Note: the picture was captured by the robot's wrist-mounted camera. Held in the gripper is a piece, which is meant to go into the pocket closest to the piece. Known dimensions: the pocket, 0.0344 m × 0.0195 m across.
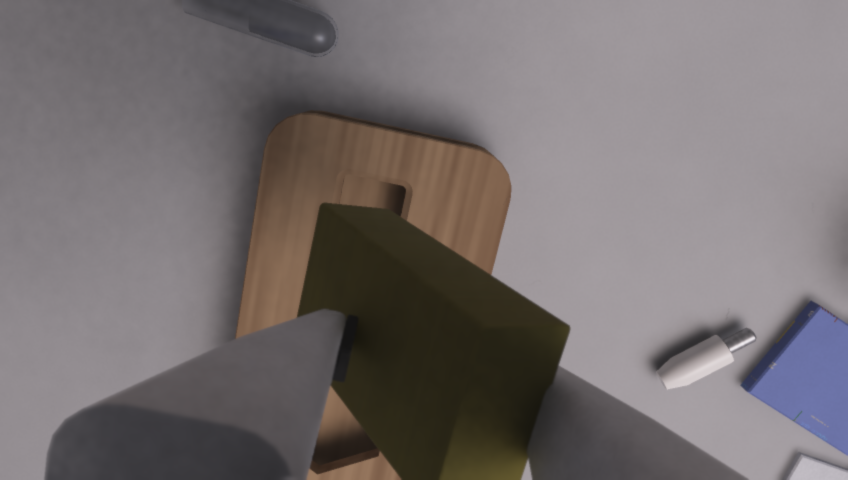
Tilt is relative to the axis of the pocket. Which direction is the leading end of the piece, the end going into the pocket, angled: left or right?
left
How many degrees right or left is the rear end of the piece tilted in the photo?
29.8° right.
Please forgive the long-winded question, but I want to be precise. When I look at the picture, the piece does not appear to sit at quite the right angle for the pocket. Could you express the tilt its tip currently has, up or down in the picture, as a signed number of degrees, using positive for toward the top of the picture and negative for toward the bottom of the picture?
+7.8°
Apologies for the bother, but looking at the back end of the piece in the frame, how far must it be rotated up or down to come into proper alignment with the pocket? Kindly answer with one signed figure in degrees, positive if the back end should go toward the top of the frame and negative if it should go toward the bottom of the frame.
+7.8°
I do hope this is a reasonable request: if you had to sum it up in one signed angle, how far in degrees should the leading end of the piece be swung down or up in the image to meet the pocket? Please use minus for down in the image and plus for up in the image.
-7.8°
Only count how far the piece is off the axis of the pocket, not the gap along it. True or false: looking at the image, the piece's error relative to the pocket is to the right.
False
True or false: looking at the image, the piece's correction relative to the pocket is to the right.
True
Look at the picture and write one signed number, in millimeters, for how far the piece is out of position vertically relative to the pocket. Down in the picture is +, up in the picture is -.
-3 mm
